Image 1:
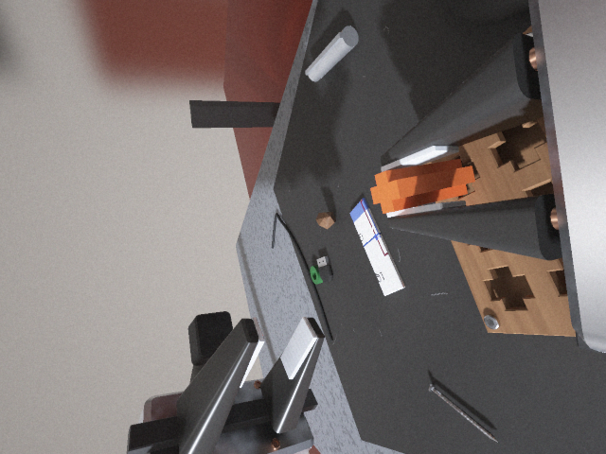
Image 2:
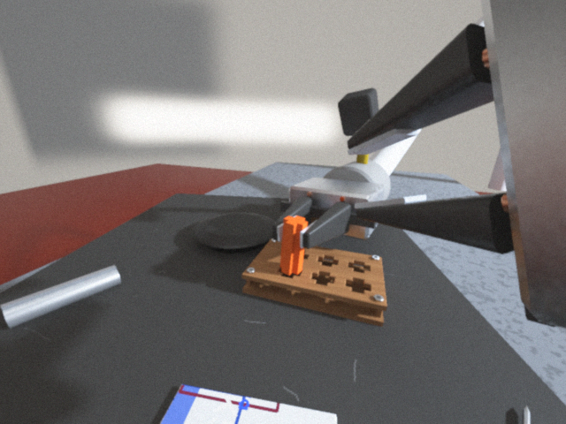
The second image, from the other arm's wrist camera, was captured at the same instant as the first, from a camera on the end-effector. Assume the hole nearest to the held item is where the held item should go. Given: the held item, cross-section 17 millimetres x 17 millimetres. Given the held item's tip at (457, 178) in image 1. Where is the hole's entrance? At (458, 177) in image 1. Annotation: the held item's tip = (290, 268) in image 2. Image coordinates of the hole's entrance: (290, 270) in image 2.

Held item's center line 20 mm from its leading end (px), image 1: (427, 184)
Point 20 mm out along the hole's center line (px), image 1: (428, 181)
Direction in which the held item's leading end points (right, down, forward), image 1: [0.90, -0.21, 0.39]
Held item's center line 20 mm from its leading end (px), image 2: (292, 248)
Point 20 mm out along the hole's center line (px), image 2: (290, 249)
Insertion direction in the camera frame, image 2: [-0.02, 0.94, 0.35]
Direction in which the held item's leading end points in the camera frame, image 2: [-0.07, 0.92, 0.38]
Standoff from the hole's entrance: 2 mm
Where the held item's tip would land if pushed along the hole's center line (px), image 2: (290, 270)
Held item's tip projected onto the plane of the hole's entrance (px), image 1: (459, 177)
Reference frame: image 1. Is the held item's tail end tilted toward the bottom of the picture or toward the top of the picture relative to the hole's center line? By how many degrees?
3° down
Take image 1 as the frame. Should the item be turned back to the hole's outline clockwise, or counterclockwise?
counterclockwise
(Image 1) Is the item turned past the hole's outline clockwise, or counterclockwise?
clockwise
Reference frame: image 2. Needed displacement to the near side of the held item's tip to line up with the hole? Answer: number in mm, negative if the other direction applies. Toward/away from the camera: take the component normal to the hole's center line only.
0
